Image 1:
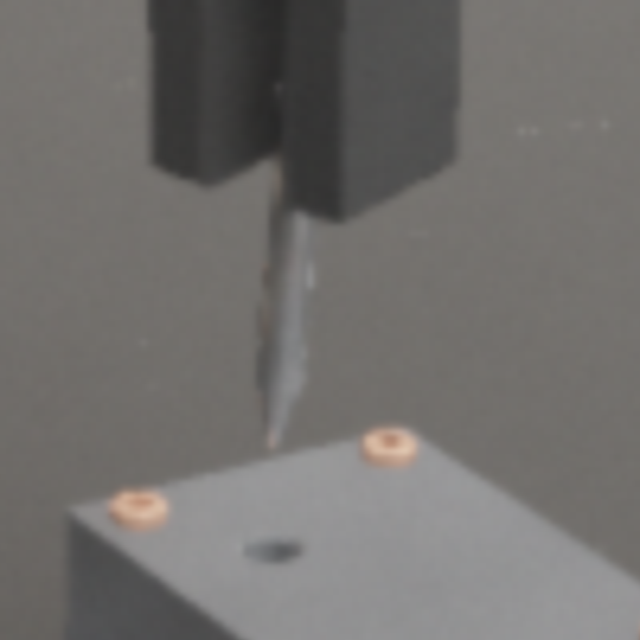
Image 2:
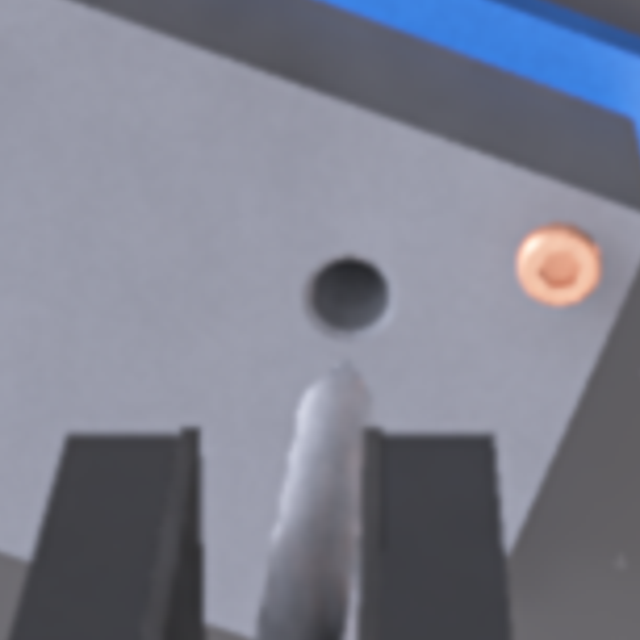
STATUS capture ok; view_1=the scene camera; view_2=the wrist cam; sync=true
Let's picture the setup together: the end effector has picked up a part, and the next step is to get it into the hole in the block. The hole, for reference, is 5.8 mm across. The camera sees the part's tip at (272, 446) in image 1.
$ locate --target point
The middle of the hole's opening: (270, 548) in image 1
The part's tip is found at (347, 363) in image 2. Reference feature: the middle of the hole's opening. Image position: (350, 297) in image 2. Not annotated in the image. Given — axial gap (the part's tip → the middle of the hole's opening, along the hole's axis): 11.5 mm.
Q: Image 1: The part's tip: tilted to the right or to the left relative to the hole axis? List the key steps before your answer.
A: Tip at (272, 446)
20 mm back along its center line: (288, 267)
If it were straight, that would be at (276, 266)
The difference has a component of 12.6 px to the right
At about 9.87 px/mm, that's 12.6 / 9.87 = 1.3 mm
Its back end leans asin(1.3 / 20) = 4° that way, so its tip points to the left
Answer: Left

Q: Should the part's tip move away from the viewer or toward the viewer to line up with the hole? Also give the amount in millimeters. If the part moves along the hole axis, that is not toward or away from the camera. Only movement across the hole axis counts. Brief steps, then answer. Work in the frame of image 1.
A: Image 1: tip at (272, 446), hole at (270, 548)
Image 2: tip at (347, 363), hole at (350, 297)
Let g be the gap along the axis, d the offset away from image 1's camera, and s the offset to the right in image 1
s ≈ 0.1 mm
In image 1 it looks 10.4 mm out along the axis: 0.9 g + 0.43 d = 10.4
In image 2 it looks 0.0 mm across the axis (right is positive): 0.63 d - 0.78 s = 0.0
Solving: g = 11.5 mm, d = 0.1 mm
Answer: Toward, 0.1 mm
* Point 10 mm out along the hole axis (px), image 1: (272, 459)
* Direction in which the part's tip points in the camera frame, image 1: [-0.05, 0.93, 0.36]
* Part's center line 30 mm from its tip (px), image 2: (308, 585)
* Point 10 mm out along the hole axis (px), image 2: (347, 353)
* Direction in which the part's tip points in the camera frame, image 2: [0.06, -0.36, 0.93]
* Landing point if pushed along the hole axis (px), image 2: (350, 299)
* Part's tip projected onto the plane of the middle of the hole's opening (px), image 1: (271, 547)

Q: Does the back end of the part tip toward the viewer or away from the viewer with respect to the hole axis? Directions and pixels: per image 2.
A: Away

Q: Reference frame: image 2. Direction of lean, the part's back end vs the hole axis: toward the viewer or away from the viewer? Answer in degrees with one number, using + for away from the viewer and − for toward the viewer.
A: +2
